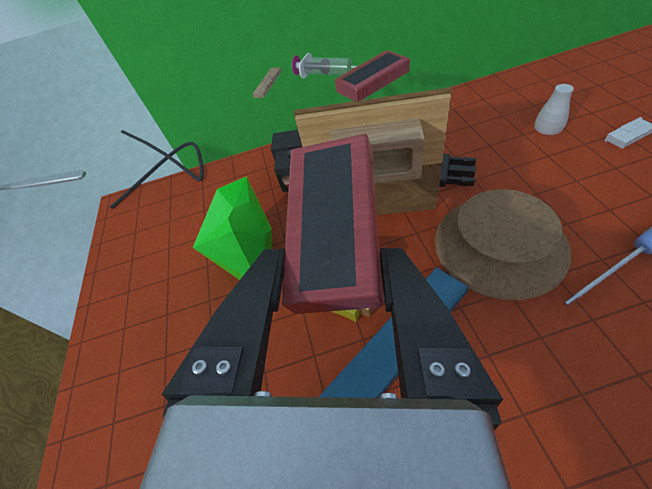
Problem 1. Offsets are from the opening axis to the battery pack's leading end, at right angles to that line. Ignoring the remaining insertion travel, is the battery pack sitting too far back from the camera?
No.

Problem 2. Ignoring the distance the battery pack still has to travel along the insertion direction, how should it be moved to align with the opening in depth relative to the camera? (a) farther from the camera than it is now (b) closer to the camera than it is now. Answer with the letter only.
a

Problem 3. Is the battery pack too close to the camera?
Yes.

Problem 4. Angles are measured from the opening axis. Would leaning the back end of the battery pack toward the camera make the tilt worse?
No

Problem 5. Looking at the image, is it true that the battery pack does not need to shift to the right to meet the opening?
No

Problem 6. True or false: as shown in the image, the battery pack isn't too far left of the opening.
False

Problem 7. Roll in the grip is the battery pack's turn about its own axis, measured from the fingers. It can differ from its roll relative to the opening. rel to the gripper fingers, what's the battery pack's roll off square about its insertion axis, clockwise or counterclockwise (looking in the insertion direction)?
counterclockwise

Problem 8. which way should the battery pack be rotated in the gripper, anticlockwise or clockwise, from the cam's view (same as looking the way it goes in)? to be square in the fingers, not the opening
clockwise

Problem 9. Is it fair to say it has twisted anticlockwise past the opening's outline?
Yes

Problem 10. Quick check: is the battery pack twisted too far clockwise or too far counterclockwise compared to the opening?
counterclockwise
